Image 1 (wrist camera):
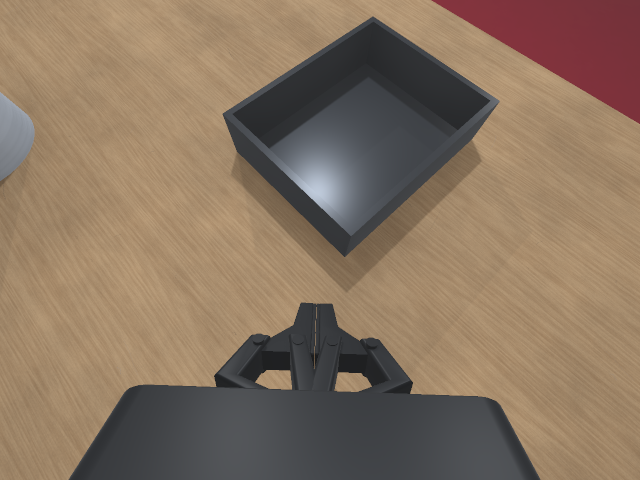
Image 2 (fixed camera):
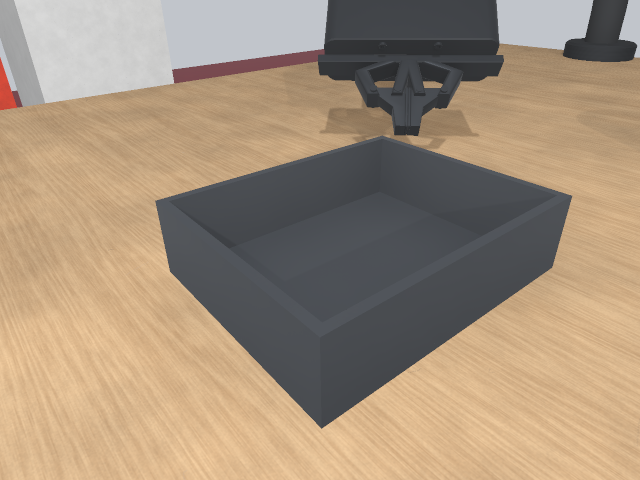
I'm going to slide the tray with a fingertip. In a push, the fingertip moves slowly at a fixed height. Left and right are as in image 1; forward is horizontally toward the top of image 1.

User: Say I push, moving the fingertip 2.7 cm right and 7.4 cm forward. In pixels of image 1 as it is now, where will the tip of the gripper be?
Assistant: (366, 177)

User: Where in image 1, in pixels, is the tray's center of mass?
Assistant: (358, 133)

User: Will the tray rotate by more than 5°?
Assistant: Yes.

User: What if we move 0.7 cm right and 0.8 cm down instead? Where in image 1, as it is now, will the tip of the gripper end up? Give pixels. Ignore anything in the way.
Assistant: (330, 314)

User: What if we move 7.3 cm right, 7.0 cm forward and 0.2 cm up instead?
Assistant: (449, 181)
